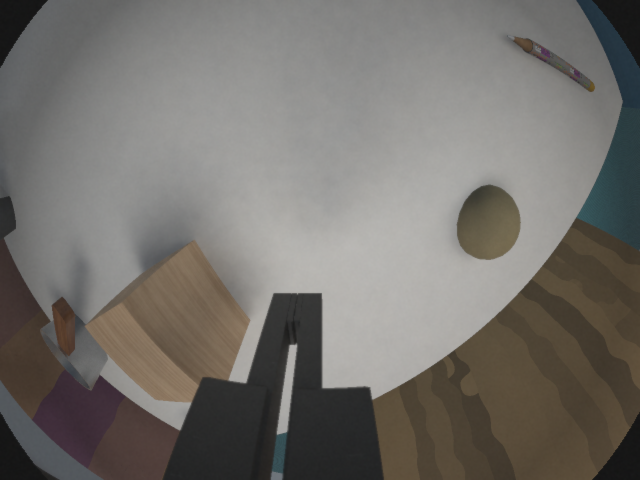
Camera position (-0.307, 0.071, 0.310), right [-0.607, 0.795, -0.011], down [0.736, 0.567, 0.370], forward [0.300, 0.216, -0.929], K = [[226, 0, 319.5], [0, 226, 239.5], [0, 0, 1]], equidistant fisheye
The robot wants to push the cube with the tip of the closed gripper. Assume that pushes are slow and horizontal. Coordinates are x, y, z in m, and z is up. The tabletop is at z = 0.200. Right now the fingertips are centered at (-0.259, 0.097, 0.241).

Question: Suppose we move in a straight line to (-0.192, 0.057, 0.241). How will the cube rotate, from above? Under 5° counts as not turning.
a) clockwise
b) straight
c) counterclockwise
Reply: b

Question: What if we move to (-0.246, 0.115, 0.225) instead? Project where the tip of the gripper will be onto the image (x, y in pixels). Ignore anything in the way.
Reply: (317, 317)

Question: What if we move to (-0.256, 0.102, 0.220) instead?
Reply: (307, 286)

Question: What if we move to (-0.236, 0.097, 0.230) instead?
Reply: (274, 318)

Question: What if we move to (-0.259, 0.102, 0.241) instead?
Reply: (310, 311)
